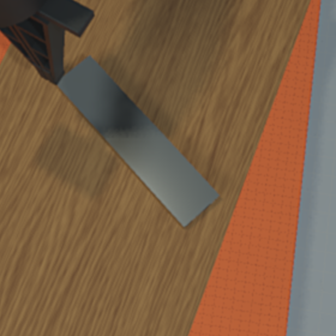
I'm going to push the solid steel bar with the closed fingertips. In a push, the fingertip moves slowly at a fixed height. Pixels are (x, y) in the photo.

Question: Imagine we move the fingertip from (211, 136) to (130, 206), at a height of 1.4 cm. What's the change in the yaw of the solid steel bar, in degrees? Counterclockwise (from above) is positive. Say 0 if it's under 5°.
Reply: -39
